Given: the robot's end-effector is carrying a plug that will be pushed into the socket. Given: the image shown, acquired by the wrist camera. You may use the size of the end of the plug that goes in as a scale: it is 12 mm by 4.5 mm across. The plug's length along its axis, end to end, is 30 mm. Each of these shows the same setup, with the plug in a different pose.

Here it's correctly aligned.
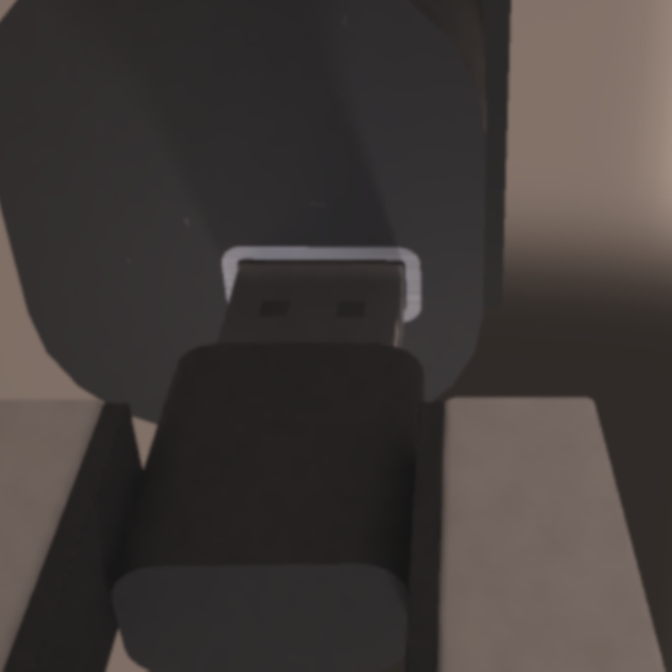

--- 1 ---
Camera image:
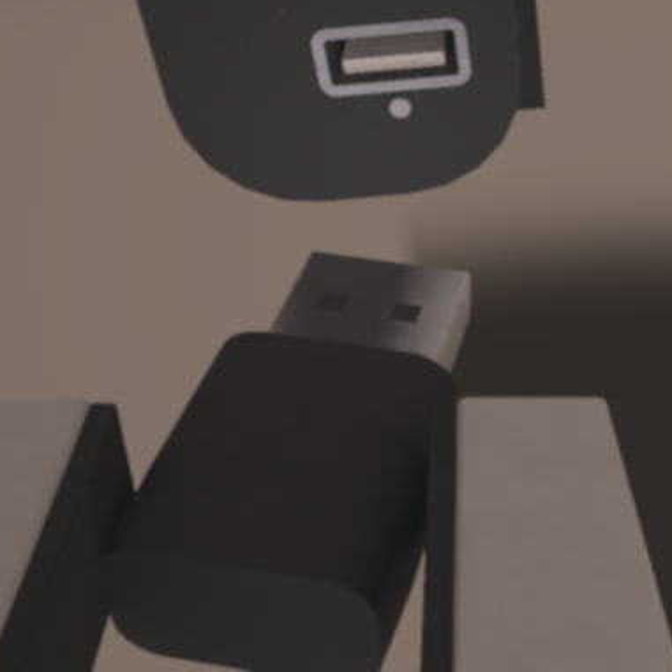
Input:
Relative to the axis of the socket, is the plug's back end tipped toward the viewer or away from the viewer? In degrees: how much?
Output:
away, 3°
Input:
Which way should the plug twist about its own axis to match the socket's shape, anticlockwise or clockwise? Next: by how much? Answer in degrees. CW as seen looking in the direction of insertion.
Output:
anticlockwise, 7°

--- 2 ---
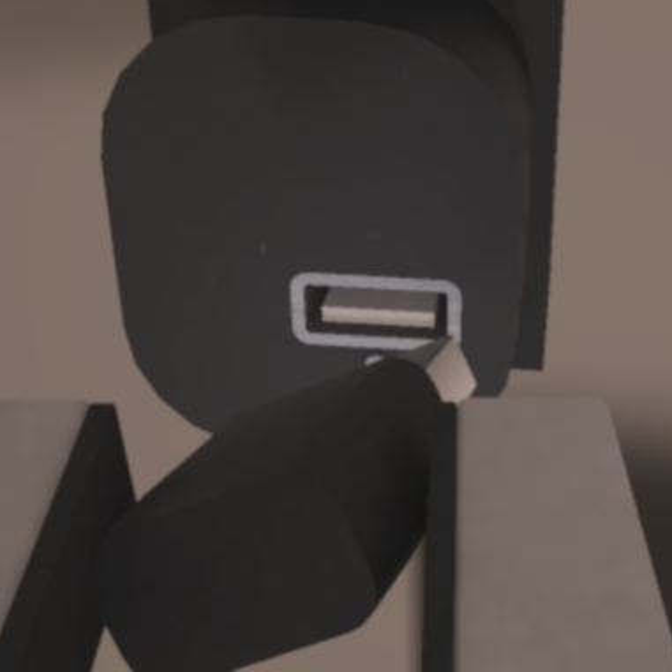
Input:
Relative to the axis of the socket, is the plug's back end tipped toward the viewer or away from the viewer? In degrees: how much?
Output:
toward, 10°
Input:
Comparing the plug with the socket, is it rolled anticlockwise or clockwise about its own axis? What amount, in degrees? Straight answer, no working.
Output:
anticlockwise, 28°

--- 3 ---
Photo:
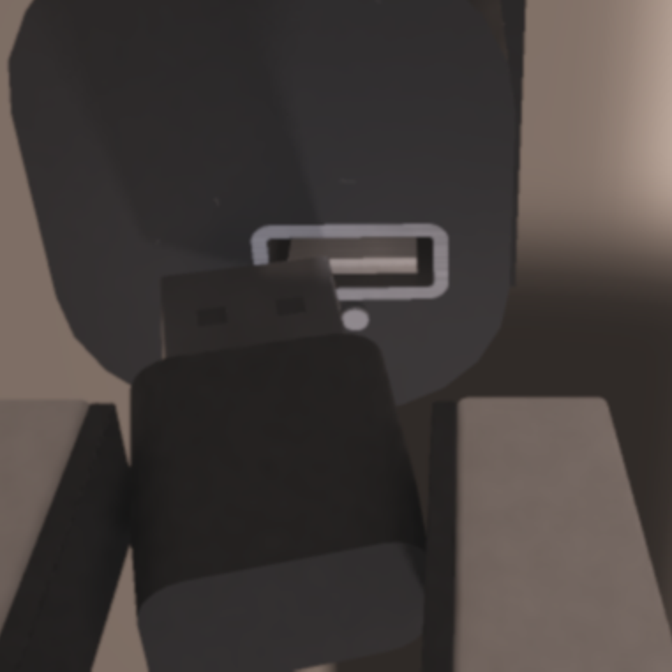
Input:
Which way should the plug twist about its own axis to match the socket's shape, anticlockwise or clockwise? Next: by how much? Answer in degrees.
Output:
0°

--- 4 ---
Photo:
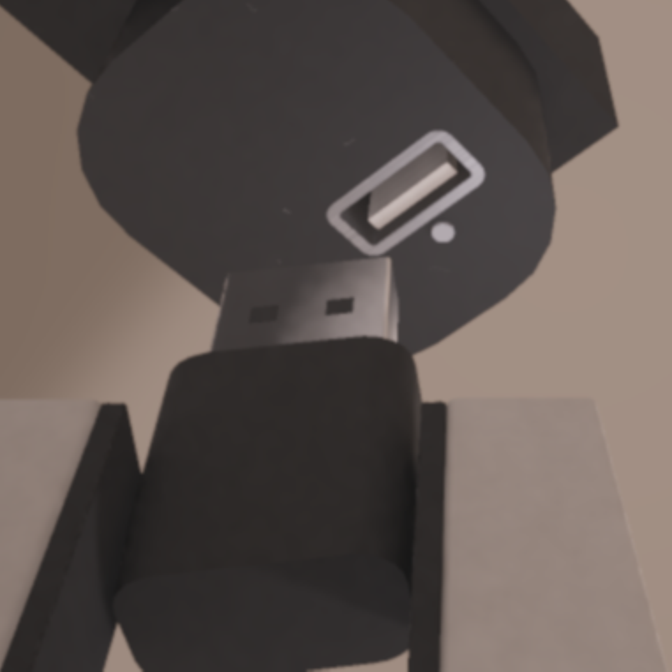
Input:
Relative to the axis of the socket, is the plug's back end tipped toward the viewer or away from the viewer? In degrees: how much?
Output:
toward, 1°
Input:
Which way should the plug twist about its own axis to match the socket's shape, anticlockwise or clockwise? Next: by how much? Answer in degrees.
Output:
anticlockwise, 34°

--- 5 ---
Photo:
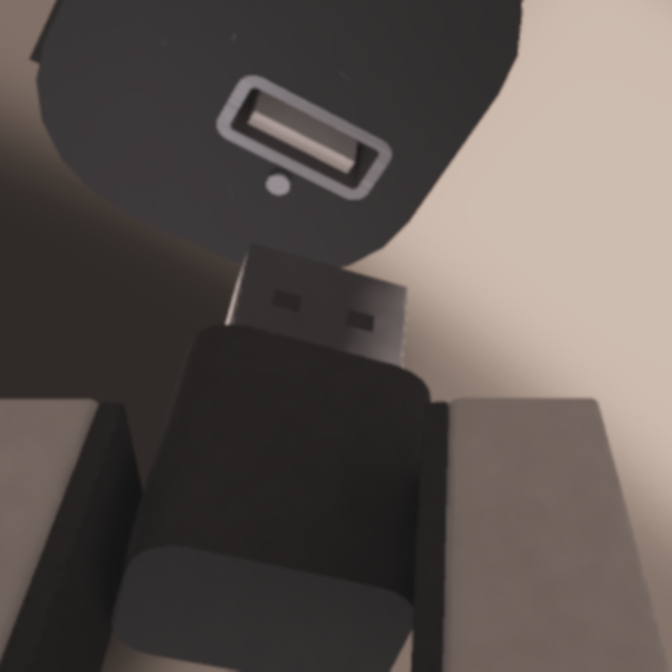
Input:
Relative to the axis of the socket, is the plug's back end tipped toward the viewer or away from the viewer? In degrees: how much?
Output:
0°
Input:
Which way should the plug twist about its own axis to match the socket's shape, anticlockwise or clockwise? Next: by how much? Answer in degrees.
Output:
clockwise, 11°

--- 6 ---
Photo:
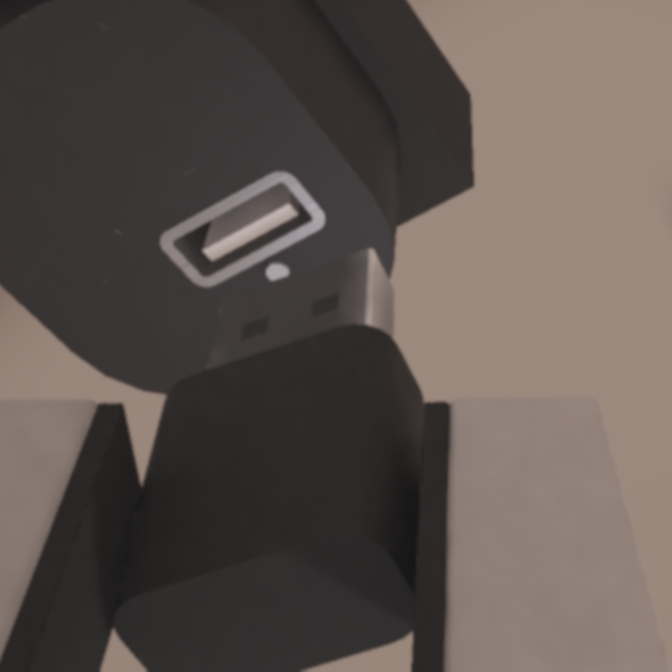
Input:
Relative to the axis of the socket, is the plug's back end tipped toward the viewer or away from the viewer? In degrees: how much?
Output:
toward, 1°
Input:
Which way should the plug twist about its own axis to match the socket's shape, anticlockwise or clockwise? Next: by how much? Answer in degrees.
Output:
anticlockwise, 11°
